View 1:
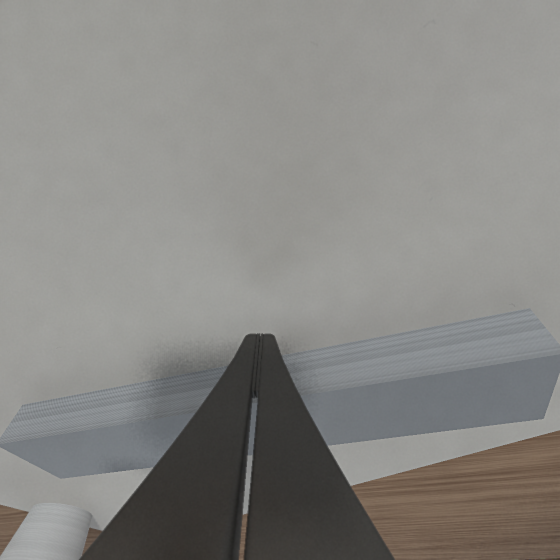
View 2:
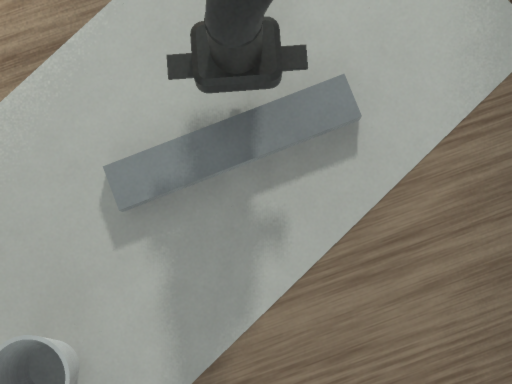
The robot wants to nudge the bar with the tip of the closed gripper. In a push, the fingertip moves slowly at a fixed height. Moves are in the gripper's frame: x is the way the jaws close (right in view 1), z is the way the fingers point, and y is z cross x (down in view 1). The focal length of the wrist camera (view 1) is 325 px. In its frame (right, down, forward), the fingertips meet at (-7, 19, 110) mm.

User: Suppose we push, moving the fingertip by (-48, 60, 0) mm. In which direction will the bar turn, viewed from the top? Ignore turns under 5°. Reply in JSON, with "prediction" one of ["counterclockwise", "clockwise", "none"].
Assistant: {"prediction": "counterclockwise"}

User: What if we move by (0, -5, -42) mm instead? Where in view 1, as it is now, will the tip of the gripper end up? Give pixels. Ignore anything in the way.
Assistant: (246, 462)

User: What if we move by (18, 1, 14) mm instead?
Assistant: (312, 310)

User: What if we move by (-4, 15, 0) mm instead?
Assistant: (251, 364)

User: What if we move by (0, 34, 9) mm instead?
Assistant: (266, 374)

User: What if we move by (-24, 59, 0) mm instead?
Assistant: (216, 422)
